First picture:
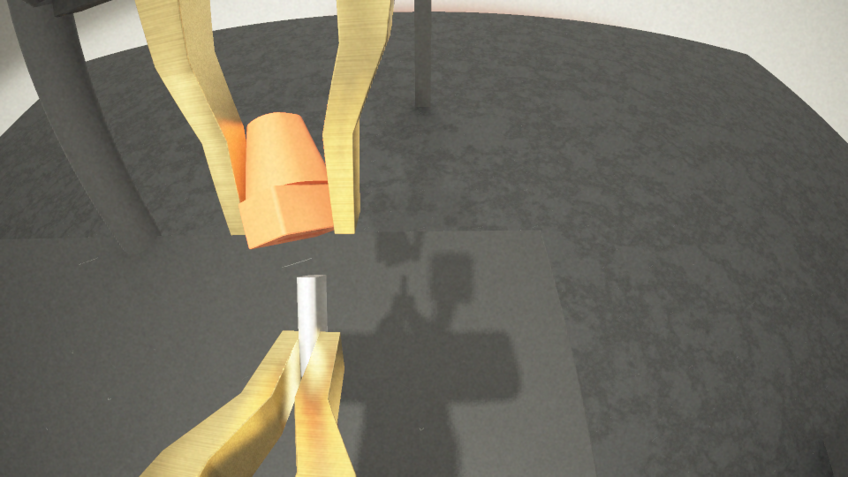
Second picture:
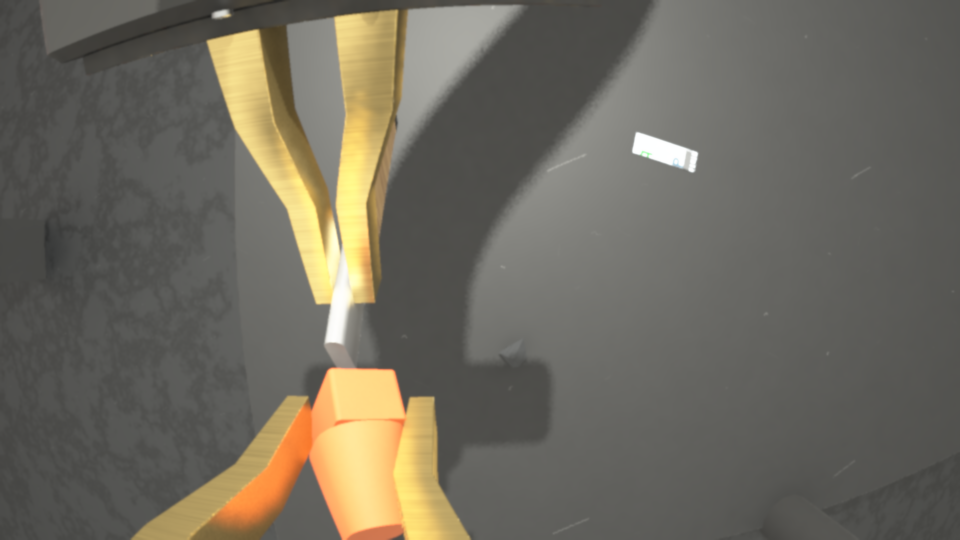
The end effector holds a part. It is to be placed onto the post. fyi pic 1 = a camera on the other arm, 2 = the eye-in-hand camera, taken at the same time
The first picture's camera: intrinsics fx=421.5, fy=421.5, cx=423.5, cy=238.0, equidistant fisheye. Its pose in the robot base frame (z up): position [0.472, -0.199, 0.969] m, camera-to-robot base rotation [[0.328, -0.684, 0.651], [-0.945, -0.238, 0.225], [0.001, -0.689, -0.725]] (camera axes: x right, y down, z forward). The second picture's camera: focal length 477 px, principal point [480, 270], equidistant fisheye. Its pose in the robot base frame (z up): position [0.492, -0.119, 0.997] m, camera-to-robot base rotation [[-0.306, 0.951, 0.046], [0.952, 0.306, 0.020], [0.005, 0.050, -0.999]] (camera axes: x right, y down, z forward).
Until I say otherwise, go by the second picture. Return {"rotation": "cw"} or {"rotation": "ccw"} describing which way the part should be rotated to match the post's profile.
{"rotation": "ccw"}
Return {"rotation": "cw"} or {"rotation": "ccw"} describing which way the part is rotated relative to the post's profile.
{"rotation": "cw"}
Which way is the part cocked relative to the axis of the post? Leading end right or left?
Left
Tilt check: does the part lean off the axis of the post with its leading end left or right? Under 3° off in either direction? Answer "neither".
Left
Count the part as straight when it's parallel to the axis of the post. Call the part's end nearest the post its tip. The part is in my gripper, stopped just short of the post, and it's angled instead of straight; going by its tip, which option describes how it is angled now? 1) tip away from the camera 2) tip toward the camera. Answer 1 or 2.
1
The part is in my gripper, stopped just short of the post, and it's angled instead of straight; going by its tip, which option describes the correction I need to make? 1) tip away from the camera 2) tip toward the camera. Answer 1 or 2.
2
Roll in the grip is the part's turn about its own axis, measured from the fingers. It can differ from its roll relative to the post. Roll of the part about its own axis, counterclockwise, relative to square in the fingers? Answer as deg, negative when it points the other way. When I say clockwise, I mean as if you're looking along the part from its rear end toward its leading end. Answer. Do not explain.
-29
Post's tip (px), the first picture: [312, 276]
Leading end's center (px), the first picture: [302, 236]
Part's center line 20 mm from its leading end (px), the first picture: [285, 171]
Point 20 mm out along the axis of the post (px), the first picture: [312, 207]
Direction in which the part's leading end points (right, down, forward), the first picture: [0.28, 0.96, -0.01]
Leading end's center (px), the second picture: [347, 398]
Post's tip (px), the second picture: [340, 358]
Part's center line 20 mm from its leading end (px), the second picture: [361, 471]
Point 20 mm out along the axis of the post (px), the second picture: [332, 428]
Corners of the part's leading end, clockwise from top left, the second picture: [328, 367], [395, 369], [363, 423], [306, 423]
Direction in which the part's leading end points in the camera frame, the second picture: [-0.30, -0.72, 0.62]
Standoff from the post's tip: 11.7 mm
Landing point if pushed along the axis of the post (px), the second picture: [352, 358]
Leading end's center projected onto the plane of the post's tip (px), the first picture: [302, 276]
